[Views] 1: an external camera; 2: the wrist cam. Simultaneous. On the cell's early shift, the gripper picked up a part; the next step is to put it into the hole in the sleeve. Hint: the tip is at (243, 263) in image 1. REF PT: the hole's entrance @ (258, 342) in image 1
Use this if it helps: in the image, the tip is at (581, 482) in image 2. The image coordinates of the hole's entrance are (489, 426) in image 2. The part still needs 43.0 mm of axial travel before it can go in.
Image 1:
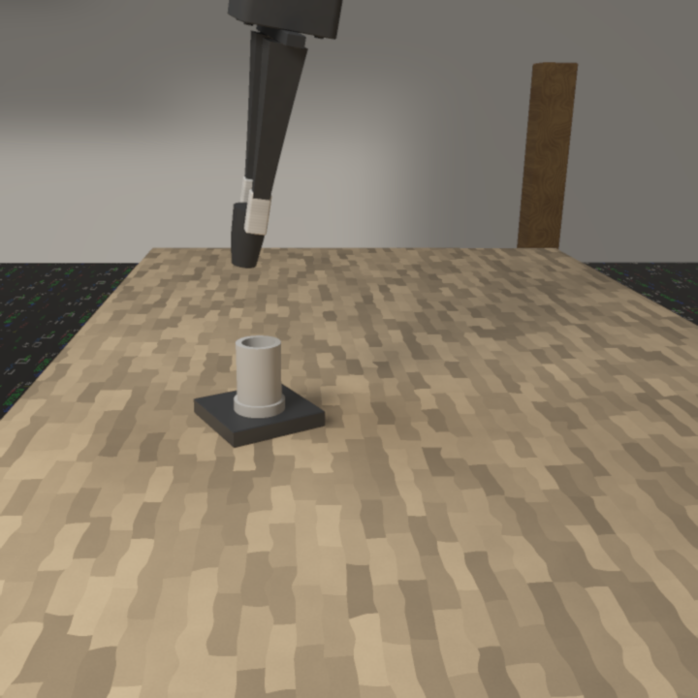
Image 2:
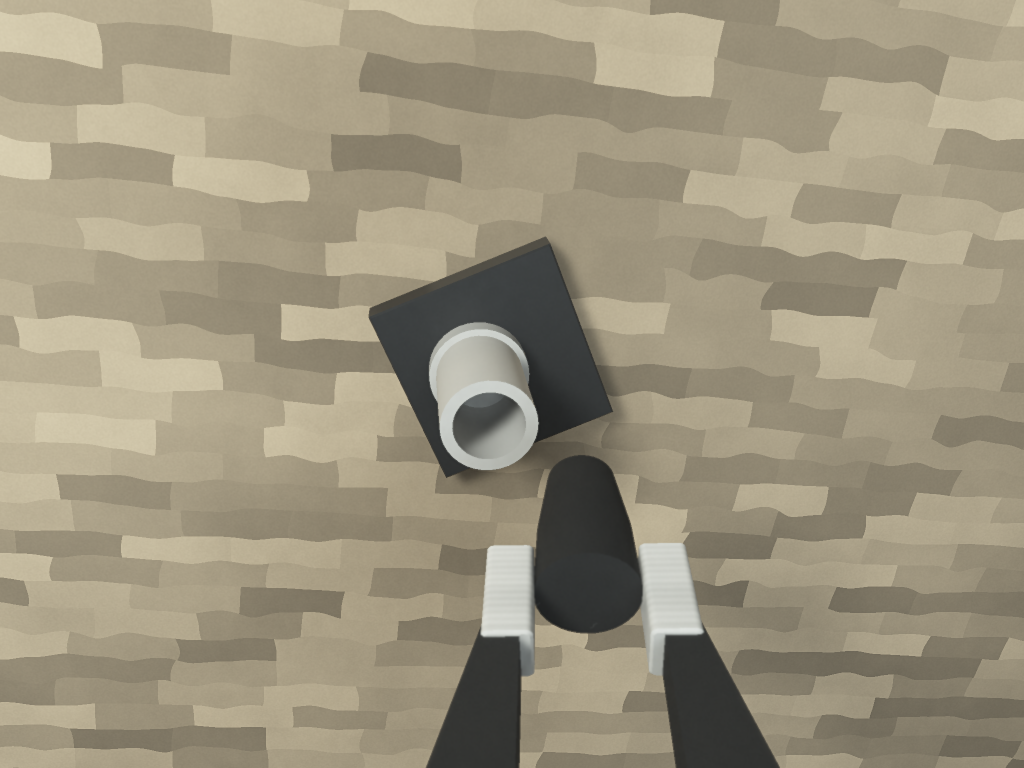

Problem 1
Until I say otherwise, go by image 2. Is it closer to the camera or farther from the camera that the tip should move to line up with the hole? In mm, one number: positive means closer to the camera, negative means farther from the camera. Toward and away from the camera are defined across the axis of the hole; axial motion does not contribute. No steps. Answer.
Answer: -1.7
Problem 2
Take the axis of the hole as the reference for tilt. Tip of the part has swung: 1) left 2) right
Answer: 2
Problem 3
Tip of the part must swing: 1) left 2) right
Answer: 1
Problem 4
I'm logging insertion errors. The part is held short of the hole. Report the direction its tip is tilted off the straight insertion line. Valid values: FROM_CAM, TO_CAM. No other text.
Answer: TO_CAM
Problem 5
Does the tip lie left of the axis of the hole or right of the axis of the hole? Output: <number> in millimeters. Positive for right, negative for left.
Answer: 17.6
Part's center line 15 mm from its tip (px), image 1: (247, 239)
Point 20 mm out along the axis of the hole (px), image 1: (257, 309)
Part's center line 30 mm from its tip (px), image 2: (587, 579)
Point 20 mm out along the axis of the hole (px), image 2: (496, 461)
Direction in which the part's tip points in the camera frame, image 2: [0.03, -0.52, 0.86]
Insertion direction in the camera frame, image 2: [-0.11, -0.39, 0.92]
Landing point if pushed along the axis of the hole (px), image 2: (551, 402)
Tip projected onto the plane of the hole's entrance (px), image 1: (245, 334)
